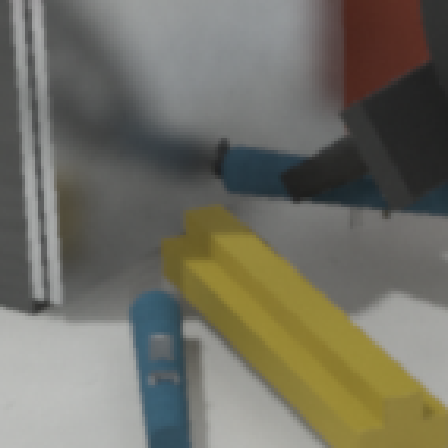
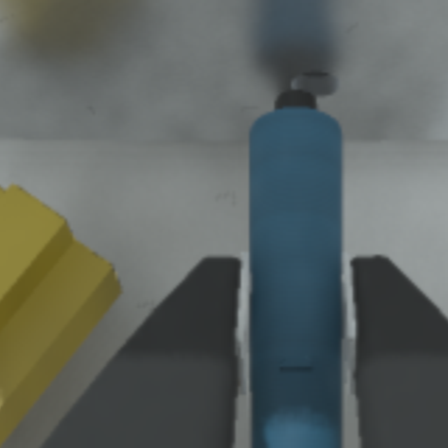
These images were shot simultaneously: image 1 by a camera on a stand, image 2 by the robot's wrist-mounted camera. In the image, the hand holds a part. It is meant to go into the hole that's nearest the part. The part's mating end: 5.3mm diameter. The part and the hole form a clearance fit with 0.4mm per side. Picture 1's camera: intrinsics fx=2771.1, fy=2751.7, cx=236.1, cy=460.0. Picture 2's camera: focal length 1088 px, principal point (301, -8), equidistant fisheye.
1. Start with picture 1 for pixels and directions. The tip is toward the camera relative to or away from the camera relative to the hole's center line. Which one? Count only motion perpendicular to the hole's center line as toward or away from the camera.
toward

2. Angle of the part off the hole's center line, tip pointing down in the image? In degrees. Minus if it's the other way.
4

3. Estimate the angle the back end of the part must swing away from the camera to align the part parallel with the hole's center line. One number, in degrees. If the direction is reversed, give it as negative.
2
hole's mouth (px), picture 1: (222, 150)
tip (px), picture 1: (218, 167)
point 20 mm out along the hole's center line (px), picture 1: (295, 166)
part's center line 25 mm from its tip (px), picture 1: (308, 179)
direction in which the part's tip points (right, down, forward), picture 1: [-0.82, -0.16, 0.55]
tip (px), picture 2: (295, 101)
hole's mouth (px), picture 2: (316, 84)
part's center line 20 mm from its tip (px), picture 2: (296, 242)
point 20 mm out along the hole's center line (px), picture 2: (318, 234)
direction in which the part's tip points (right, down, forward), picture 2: [0.00, -0.75, 0.66]
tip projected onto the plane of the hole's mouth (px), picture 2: (295, 98)
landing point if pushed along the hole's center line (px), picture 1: (217, 167)
